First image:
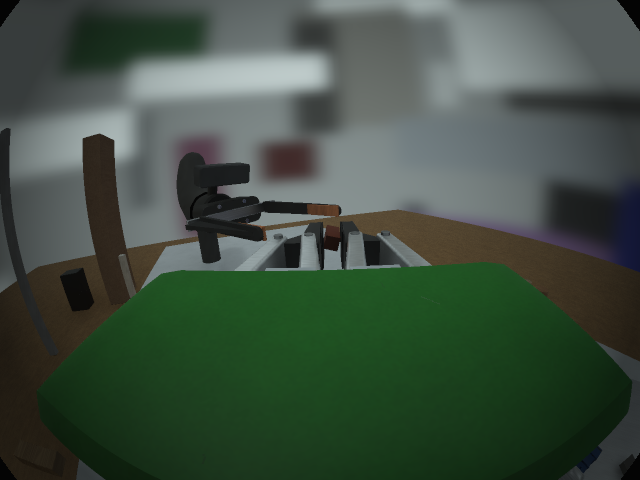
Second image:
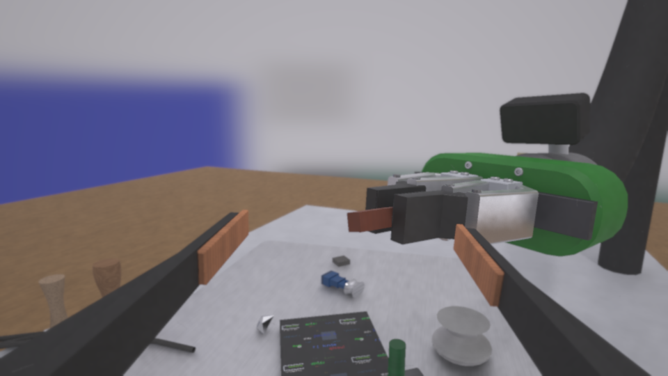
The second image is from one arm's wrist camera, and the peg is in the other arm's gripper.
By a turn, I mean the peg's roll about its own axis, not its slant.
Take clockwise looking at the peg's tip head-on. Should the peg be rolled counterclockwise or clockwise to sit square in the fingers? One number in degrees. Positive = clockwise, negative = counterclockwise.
14.0
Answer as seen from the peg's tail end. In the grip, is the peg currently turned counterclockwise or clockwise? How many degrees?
14.0° clockwise
